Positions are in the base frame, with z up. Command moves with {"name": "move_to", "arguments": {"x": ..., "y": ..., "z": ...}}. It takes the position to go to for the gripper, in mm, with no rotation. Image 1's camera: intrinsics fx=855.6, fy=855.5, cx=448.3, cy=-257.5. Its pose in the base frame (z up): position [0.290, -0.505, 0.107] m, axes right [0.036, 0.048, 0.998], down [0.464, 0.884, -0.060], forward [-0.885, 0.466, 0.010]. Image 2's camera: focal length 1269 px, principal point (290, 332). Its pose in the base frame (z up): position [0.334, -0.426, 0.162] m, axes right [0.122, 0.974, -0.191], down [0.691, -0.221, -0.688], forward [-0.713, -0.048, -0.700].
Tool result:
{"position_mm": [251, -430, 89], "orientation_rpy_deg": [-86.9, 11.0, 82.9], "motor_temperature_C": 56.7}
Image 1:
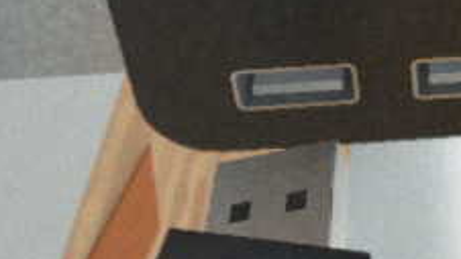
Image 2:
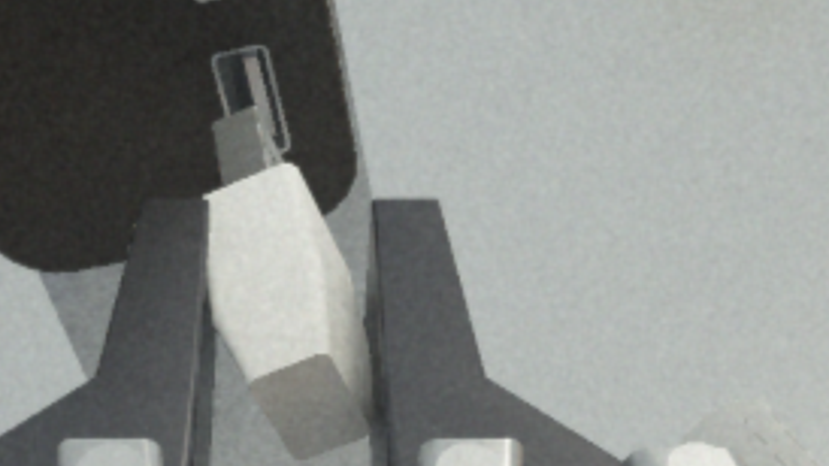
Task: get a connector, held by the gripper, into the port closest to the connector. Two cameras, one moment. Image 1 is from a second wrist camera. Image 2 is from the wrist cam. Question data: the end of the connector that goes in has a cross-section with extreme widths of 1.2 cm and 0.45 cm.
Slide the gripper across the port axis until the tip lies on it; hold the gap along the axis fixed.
{"name": "move_to", "arguments": {"x": 251, "y": -430, "z": 89}}
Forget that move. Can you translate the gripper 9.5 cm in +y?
{"name": "move_to", "arguments": {"x": 251, "y": -335, "z": 89}}
